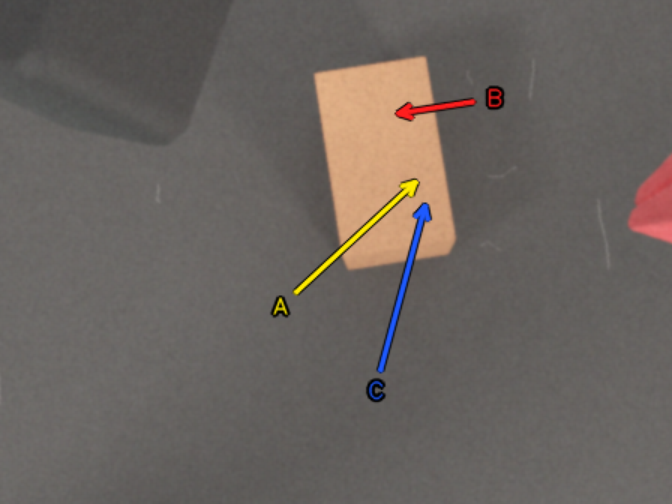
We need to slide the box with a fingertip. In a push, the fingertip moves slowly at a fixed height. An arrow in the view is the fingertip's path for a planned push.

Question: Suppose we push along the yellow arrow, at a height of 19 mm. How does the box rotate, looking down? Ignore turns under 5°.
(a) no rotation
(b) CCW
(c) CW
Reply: b
